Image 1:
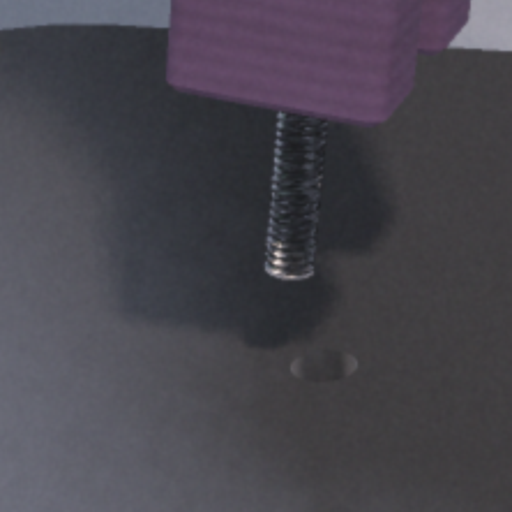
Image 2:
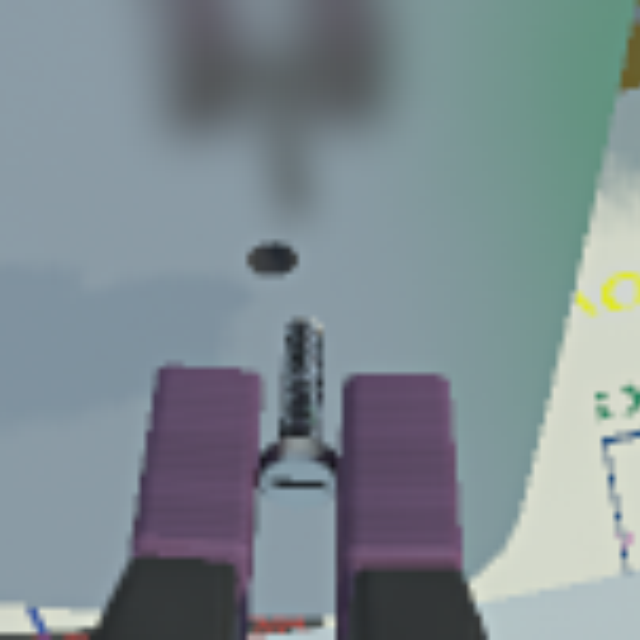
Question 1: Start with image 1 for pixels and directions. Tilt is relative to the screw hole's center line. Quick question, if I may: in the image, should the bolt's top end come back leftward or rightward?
It should come back 9° leftward.

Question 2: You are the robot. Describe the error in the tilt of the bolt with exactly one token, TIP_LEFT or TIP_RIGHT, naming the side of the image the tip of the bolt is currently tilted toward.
TIP_LEFT

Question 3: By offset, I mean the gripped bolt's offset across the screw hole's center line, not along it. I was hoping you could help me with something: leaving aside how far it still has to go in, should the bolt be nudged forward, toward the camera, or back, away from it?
back

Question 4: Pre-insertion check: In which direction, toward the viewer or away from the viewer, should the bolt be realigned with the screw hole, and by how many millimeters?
Away from the viewer, 2 mm

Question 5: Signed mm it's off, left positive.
2 mm

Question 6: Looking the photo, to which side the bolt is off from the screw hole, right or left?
Left

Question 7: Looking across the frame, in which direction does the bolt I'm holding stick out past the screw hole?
To the left.
